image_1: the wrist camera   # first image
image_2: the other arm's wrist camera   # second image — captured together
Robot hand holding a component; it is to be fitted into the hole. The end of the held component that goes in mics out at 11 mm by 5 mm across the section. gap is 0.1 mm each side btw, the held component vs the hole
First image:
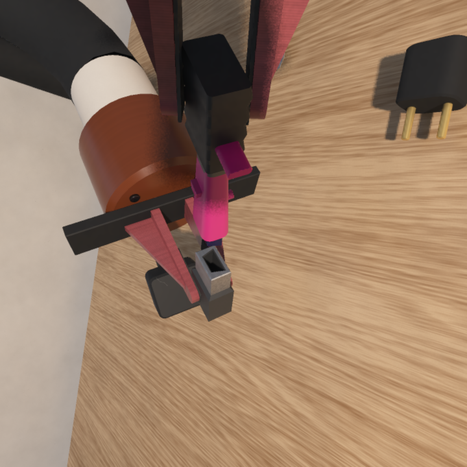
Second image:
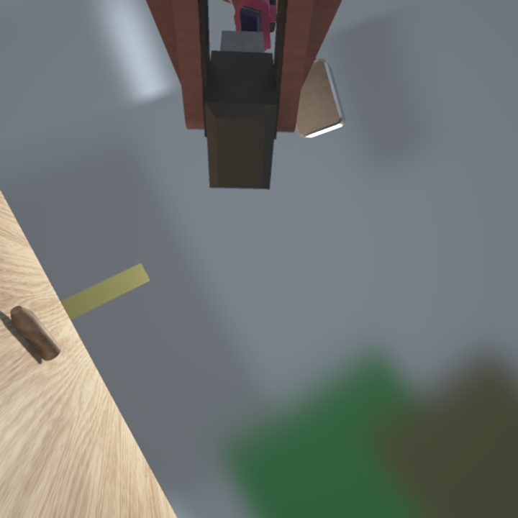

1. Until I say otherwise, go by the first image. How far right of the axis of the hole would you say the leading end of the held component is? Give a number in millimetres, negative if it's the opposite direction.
-2

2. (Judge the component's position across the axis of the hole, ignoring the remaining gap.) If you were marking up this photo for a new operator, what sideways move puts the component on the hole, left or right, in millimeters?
Right, 2 mm

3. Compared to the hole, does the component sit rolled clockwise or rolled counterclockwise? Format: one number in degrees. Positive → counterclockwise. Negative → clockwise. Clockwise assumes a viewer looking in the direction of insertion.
-5

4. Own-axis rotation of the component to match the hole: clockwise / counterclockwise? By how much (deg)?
Counterclockwise, 5°

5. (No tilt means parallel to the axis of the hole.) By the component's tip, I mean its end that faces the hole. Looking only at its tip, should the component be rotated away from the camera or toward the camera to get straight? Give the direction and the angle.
Toward the camera, 13°

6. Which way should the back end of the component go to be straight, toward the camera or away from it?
Away from the camera, by 13°.

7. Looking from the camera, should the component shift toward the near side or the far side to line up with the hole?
Far side

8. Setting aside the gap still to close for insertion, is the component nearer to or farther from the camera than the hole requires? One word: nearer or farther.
nearer
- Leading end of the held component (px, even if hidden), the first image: [210, 236]
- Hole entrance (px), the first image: [213, 261]
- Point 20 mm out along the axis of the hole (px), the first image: [214, 232]
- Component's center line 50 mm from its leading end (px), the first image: [212, 153]
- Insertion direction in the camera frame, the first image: [-0.06, 0.62, 0.78]
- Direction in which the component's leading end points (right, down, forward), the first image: [-0.07, 0.43, 0.90]
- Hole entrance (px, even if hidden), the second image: [241, 65]
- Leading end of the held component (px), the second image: [249, 34]
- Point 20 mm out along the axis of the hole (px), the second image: [242, 31]
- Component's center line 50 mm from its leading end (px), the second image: [260, 8]
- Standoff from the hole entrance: 19 mm
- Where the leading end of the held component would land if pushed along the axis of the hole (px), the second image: [249, 66]
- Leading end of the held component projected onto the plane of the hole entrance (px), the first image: [209, 263]

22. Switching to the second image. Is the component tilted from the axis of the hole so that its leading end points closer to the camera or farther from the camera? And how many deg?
Closer, 12°

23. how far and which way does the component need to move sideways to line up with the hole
2 mm left
